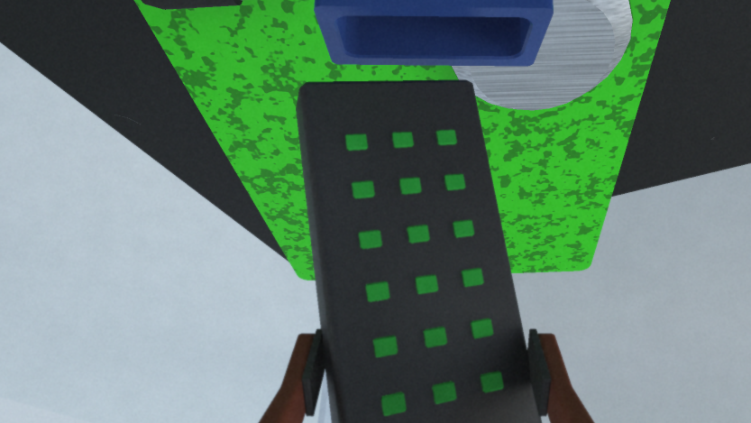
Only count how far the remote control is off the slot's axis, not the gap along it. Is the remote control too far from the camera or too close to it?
Too far from the camera, by 6.5 mm.
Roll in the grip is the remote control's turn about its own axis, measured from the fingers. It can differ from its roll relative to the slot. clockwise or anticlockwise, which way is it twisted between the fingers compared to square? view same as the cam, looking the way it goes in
clockwise
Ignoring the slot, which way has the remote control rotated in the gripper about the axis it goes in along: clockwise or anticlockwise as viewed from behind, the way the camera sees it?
clockwise
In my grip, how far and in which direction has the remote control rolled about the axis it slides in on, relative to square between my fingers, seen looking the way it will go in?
18° clockwise
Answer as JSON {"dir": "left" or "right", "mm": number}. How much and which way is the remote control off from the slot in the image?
{"dir": "left", "mm": 12.7}
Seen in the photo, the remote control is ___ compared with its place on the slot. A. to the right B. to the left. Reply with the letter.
B
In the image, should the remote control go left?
No
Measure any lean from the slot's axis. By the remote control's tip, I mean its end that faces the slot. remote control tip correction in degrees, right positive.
10
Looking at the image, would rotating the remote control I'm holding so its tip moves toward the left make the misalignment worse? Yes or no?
Yes
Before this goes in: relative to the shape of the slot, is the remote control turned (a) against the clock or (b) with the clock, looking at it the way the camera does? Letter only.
b
